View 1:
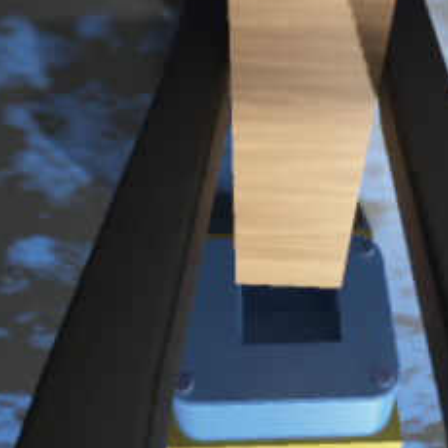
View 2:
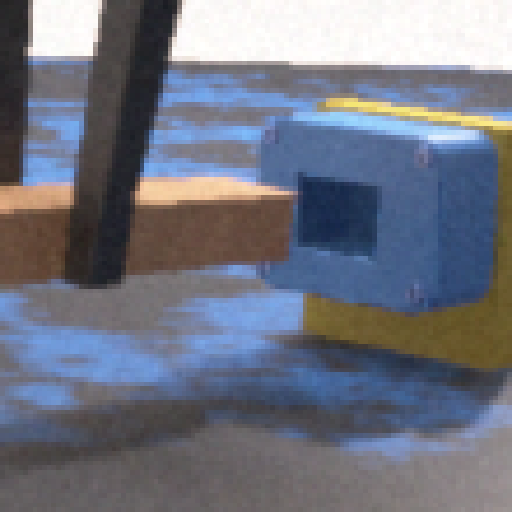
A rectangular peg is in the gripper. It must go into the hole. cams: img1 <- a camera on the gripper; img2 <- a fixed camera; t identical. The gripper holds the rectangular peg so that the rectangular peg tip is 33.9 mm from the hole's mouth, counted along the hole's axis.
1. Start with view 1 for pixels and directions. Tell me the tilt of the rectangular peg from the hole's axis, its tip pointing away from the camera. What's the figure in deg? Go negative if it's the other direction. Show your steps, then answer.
If it were straight, the rectangular peg would be seen about 29° from end-on
It's seen about 28° from end-on
Its tail end leans 29 - 28 = 1° closer to the camera, so its tip points farther from the camera
Answer: 1
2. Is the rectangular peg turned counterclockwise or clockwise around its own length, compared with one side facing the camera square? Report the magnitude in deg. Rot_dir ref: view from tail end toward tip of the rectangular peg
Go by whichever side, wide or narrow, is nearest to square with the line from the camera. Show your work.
Across its tip, its midline runs from [242, 251] to [335, 255]
Square to the camera, that would run from [242, 249] to [335, 258]
So it's rolled about 3° counterclockwise
Answer: 3° counterclockwise
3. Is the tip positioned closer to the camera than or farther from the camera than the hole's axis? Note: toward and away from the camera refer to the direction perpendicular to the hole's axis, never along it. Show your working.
View 1: tip at [288, 253], hole at [289, 306]
View 2: tip at [257, 218], hole at [335, 217]
Let g be the gap along the axis, d the offset away from view 1's camera, and s the offset to the right in view 1
s ≈ -0.3 mm
In view 1 it looks 12.4 mm out along the axis: 0.43 g + 0.9 d = 12.4
In view 2 it looks 20.4 mm out along the axis: 0.62 g + 0.22 d + 0.75 s = 20.4
Solving: g = 34.2 mm, d = -2.5 mm
Answer: closer
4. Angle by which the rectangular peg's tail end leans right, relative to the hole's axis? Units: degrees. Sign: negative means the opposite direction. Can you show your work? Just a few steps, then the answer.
Tip at [288, 253]
50 mm back along its center line: [297, 135]
If it were straight, that would be at [289, 130]
The difference has a component of 7.9 px right
At about 4.82 px/mm, that's 7.9 / 4.82 = 1.6 mm
Its tail end leans asin(1.6 / 50) = 2° that way, so its tip points left
Answer: 2
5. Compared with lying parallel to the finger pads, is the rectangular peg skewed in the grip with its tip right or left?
left
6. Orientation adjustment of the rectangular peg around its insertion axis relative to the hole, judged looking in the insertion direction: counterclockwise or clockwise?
counterclockwise
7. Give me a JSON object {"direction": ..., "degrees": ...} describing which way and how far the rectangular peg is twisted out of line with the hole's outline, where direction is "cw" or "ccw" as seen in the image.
{"direction": "cw", "degrees": 3}
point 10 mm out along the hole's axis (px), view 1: [289, 289]
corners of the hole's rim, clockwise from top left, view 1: [240, 275], [334, 272], [341, 340], [240, 343]
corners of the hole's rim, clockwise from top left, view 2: [298, 174], [378, 187], [373, 261], [293, 246]
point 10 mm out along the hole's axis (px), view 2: [312, 220]
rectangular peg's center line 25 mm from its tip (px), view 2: [192, 222]
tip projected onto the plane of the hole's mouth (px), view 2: [337, 209]
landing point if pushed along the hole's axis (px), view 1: [287, 314]
